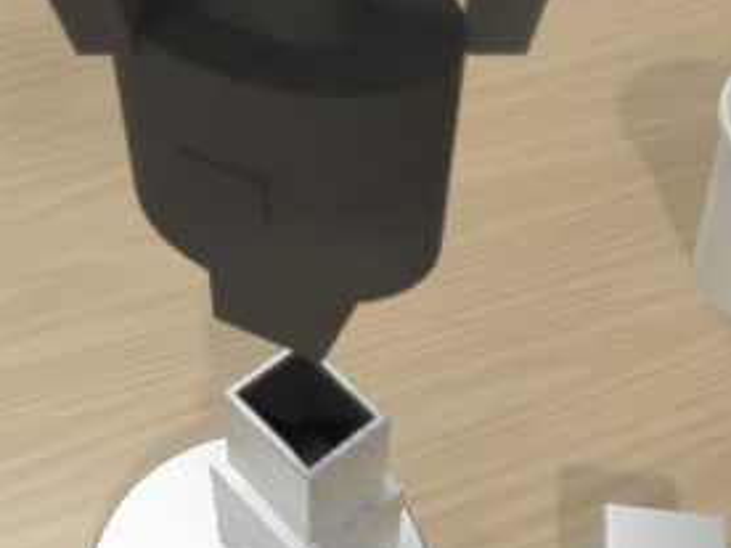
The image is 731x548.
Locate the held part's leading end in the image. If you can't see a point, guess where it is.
(288, 309)

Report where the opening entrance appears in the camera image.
(305, 404)

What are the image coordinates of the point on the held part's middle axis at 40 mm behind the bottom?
(281, 41)

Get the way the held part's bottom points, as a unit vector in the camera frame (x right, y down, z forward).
[-0.03, 0.60, 0.80]

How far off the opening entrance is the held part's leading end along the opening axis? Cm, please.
2.54 cm

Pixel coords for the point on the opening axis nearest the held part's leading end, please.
(303, 287)

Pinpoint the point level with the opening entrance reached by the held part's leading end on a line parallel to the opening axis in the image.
(292, 425)

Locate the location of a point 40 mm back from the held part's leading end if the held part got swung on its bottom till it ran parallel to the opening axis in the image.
(281, 41)

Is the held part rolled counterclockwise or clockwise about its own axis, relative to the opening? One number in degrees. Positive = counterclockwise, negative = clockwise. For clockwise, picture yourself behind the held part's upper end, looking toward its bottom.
22

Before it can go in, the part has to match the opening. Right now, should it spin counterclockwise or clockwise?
clockwise

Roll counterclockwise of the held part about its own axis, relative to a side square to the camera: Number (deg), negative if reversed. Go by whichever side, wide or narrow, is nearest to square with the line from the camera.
-29

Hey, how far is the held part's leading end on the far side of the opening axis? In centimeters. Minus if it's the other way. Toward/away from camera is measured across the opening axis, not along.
-0.31
